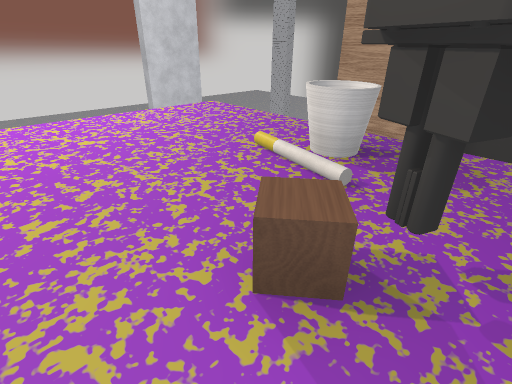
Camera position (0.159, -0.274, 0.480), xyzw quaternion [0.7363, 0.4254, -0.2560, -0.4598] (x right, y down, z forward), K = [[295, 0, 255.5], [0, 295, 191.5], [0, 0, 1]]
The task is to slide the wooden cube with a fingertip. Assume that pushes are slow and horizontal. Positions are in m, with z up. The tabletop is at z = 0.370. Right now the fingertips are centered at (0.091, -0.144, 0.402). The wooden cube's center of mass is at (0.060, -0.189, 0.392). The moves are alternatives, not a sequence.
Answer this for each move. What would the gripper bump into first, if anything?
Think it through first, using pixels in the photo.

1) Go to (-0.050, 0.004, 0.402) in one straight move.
Path of the gripper's tip: (410, 222) to (376, 126)
Height above the table: 0.032 m to 0.032 m
After 0.169 m, a finger hits the cup at (367, 88).
Answer: The cup

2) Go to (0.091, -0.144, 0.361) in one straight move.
Path of the gripper's tip: (410, 222) to (391, 284)
Height above the table: 0.032 m to -0.009 m
After 0.034 m, a finger hits the table at (408, 272).
Answer: The table
